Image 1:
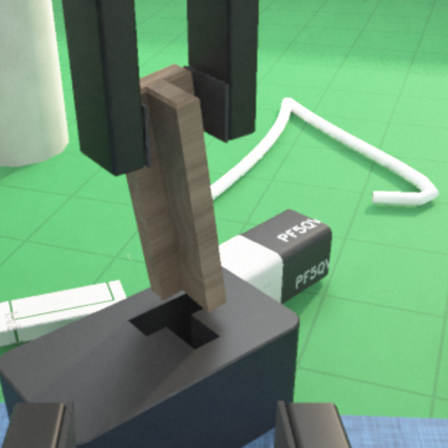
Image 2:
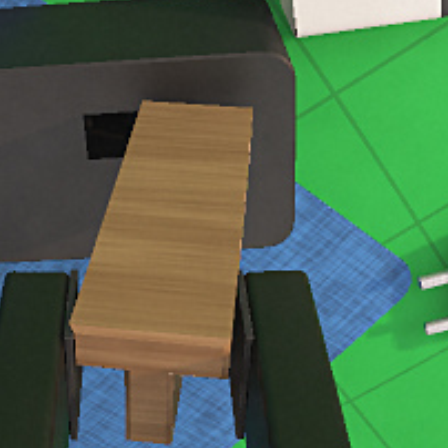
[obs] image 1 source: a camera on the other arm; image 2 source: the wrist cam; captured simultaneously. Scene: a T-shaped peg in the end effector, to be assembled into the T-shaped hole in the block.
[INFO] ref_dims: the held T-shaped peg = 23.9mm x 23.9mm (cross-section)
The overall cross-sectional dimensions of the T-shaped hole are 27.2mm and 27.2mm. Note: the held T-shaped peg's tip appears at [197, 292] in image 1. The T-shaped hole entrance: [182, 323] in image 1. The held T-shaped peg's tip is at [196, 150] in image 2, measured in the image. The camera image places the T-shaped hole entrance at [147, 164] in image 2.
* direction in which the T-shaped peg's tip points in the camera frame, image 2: [0.15, -0.48, 0.87]
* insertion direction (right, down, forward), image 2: [0.00, -0.46, 0.89]

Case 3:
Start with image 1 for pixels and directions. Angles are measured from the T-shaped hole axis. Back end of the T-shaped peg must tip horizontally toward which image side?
Right

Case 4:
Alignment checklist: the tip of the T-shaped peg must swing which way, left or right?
left

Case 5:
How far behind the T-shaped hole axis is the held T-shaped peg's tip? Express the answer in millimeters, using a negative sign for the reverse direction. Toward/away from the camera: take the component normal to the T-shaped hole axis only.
11.0

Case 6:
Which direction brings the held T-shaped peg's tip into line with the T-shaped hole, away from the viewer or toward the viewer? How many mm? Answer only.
11.0 mm toward

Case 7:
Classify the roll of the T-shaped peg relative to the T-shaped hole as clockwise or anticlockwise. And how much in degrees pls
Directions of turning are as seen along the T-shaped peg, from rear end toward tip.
4° clockwise

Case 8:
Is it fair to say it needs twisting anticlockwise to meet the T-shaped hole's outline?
Yes
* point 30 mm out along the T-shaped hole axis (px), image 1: [179, 248]
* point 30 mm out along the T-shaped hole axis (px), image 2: [149, 236]
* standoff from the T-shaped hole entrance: 5.0 mm
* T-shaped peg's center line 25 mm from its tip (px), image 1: [188, 235]
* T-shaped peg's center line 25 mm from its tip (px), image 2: [184, 211]

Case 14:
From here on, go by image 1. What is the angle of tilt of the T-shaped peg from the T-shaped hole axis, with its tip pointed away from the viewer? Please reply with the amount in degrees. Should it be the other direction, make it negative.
6

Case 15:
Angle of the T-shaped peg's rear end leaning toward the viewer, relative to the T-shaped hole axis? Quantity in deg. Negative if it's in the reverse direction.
6
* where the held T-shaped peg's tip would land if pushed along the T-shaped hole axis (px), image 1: [198, 304]
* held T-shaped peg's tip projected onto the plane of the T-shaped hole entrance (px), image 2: [195, 140]

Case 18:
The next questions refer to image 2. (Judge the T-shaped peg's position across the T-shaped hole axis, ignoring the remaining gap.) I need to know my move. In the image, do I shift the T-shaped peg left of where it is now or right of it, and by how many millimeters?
Left of it, 11.1 mm

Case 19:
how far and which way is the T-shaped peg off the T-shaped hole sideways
11.1 mm right
